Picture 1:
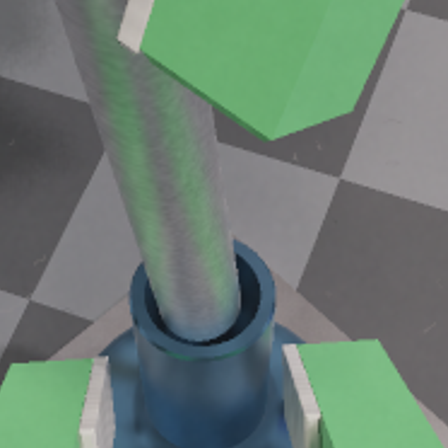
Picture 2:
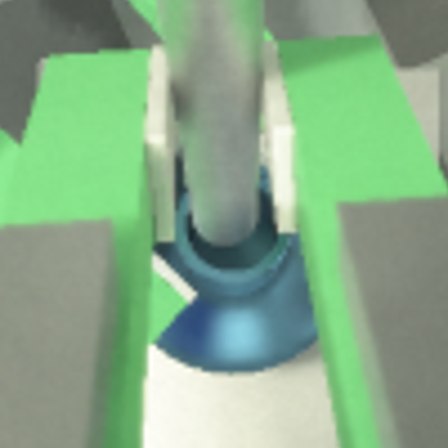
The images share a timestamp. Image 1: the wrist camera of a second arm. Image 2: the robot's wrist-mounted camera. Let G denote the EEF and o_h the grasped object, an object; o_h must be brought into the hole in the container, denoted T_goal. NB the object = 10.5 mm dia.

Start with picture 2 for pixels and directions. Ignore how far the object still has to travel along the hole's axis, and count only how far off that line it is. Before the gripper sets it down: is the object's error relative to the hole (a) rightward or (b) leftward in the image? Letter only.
b

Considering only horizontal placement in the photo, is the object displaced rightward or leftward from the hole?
It's displaced leftward.

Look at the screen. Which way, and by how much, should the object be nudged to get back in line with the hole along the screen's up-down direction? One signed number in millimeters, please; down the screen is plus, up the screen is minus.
+1.6 mm

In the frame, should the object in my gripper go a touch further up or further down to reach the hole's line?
down

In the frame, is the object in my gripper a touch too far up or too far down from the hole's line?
up

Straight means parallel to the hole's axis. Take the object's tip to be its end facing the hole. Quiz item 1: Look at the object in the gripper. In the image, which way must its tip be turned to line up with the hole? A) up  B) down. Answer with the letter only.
A

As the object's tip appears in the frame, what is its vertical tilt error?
Tip tilted down

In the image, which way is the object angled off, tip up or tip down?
Tip down
